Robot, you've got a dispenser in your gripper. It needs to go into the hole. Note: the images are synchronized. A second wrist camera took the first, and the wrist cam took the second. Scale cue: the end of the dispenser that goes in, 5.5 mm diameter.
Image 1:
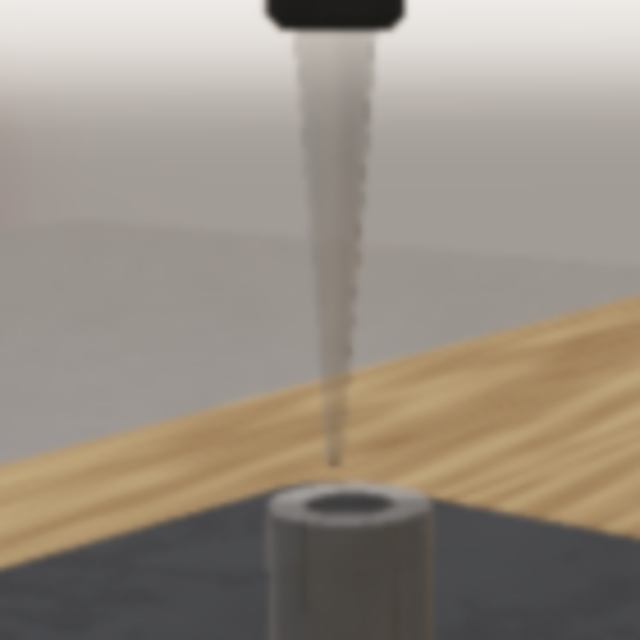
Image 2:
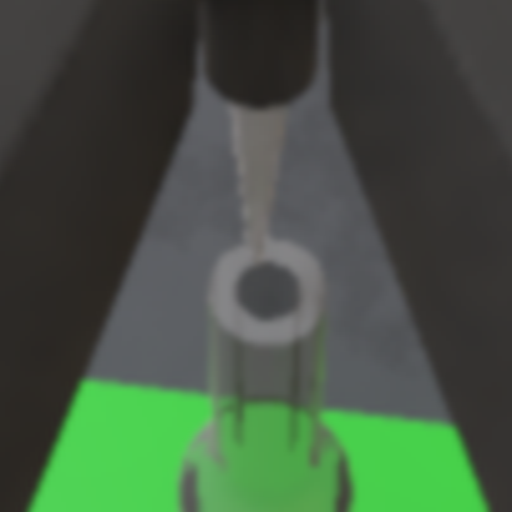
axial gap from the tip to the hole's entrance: 2 mm
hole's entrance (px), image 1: (349, 503)
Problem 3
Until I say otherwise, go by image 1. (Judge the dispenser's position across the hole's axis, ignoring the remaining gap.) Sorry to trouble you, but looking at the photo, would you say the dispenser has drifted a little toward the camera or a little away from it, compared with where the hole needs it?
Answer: away
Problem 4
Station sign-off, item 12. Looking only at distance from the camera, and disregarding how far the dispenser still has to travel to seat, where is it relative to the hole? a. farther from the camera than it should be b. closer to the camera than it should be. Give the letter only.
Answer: a
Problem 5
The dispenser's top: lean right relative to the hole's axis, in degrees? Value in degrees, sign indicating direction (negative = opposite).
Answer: 1
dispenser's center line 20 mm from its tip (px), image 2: (258, 132)
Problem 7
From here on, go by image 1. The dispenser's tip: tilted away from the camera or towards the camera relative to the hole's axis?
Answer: towards
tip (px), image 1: (334, 463)
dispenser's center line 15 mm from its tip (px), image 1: (334, 241)
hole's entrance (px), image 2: (268, 291)
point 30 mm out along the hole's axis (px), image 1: (345, 50)
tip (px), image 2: (255, 260)
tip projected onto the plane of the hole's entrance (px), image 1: (334, 495)
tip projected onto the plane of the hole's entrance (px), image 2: (255, 272)
